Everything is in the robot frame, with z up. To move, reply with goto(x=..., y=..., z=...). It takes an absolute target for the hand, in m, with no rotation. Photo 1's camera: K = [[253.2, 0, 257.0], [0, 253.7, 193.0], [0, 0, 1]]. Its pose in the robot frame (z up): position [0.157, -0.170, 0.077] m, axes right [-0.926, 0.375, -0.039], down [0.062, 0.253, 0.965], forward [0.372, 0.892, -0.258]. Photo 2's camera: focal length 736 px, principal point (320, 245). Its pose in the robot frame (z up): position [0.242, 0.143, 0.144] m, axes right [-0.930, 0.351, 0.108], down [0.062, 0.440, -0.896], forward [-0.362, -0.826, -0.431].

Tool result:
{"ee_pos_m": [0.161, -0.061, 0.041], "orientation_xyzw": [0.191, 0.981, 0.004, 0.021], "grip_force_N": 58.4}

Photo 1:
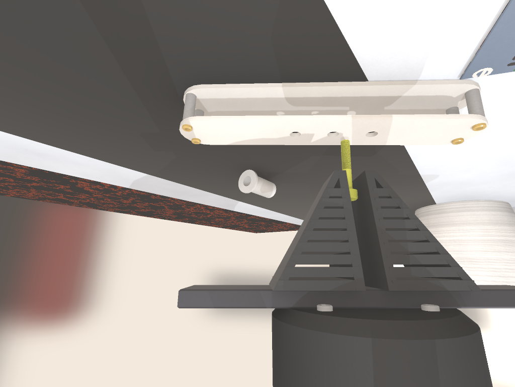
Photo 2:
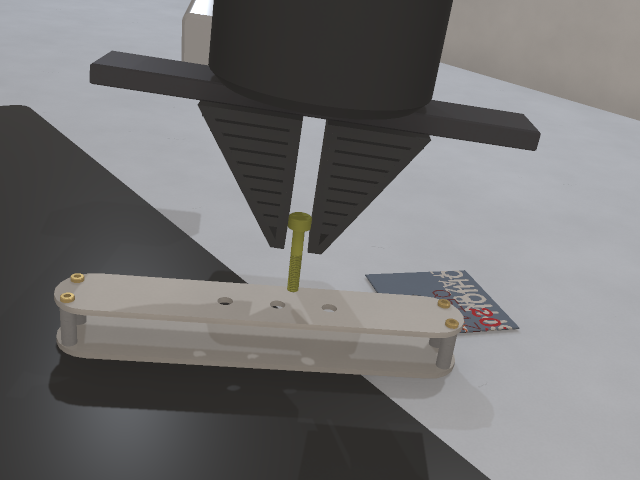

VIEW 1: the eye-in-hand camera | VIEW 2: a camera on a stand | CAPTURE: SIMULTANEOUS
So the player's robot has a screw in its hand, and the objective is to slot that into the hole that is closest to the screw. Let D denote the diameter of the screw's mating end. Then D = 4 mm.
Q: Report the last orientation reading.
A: [0.191, 0.981, 0.004, 0.021]
